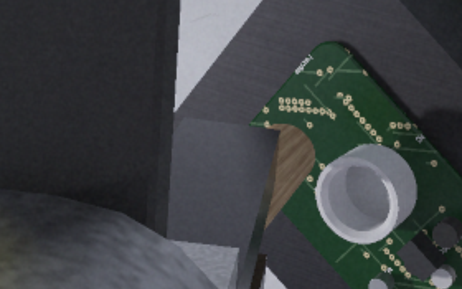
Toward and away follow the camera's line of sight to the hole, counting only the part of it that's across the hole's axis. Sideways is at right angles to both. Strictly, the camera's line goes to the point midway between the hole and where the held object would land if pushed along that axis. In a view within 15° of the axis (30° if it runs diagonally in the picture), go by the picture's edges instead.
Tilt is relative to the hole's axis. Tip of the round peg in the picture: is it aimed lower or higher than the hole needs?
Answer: higher
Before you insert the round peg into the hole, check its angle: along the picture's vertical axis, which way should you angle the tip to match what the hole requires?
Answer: Down
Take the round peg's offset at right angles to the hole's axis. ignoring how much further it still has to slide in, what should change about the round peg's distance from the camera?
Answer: make it closer
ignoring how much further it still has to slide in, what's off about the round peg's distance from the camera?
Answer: it's too far
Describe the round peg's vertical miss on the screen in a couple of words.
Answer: Too far up
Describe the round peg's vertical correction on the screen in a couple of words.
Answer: Move it down
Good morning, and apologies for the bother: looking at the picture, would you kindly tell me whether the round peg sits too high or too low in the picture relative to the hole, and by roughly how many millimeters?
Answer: Too high, by 20.4 mm
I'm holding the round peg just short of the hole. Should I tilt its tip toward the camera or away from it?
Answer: Toward the camera.
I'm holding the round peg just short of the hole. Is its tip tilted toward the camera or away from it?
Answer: Away from the camera.
